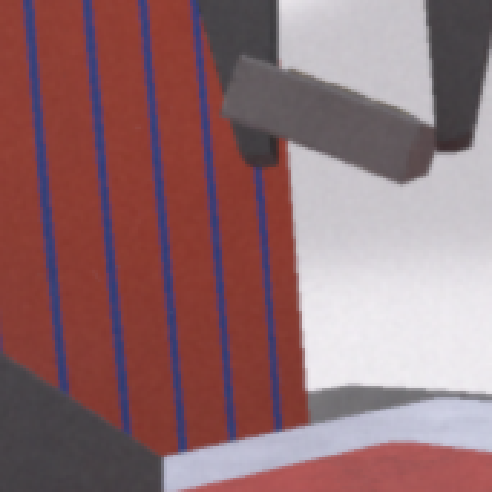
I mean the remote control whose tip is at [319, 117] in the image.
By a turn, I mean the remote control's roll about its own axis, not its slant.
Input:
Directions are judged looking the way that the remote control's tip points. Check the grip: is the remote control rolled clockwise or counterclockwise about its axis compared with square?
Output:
counterclockwise
